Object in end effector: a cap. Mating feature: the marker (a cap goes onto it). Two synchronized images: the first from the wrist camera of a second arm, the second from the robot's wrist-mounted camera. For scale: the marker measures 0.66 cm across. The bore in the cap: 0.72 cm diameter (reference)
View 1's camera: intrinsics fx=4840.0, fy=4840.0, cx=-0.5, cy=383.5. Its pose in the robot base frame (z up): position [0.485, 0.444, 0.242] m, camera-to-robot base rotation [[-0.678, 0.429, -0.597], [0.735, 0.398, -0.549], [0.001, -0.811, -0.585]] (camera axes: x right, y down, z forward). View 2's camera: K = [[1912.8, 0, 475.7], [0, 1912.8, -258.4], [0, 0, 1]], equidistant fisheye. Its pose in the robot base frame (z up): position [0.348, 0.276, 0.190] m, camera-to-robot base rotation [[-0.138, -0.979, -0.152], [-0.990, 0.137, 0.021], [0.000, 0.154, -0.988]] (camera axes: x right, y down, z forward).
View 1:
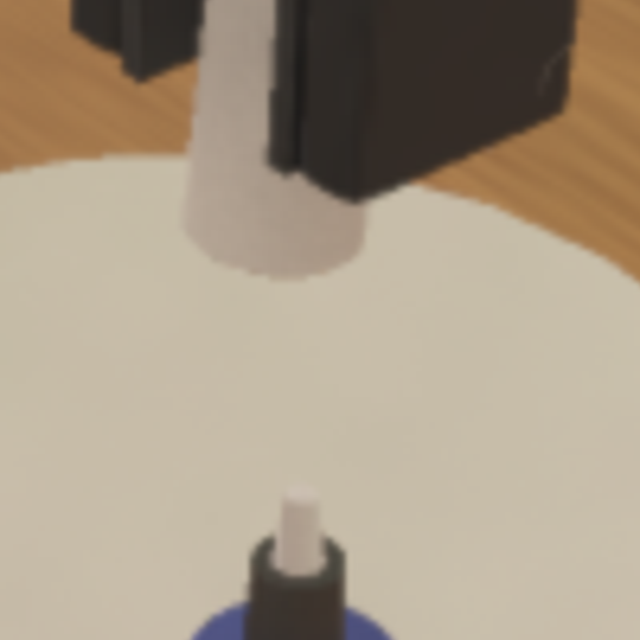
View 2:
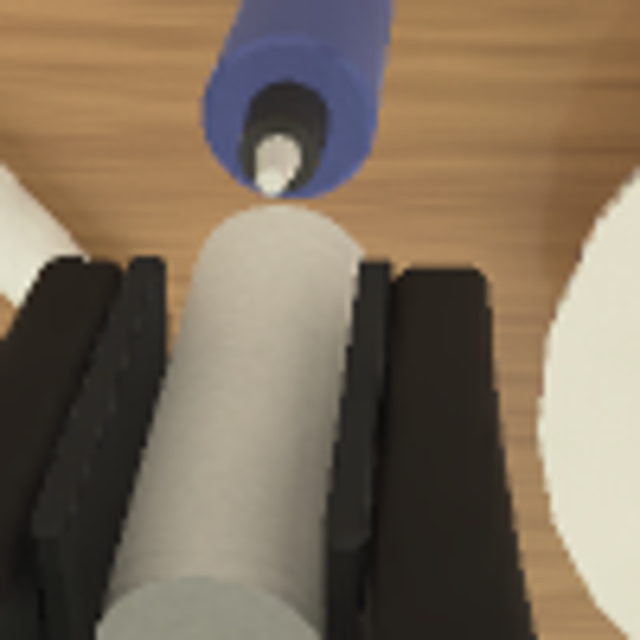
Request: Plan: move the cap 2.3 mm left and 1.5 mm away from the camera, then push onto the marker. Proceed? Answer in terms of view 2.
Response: Not yet. Tilt the cap's back end 5 degrees towards the camera, pivoting on its leading end. Then make that move, and slide it straight on.
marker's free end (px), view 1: (301, 493)
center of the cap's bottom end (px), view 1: (272, 232)
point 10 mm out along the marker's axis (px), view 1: (307, 360)
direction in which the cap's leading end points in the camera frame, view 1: [-0.08, 0.84, 0.54]
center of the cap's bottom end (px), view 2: (283, 280)
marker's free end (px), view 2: (271, 182)
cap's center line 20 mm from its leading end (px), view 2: (247, 469)
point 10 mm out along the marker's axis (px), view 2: (256, 238)
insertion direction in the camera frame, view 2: [0.00, -0.15, 0.99]
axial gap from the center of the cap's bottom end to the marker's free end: 18.2 mm
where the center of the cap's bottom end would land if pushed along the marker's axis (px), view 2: (308, 171)
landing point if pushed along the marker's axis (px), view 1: (262, 479)
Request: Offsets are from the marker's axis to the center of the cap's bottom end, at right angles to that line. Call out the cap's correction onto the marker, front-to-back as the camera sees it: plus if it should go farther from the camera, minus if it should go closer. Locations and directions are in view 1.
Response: -1.3 mm
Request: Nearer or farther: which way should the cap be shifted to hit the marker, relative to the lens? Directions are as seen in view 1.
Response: Nearer
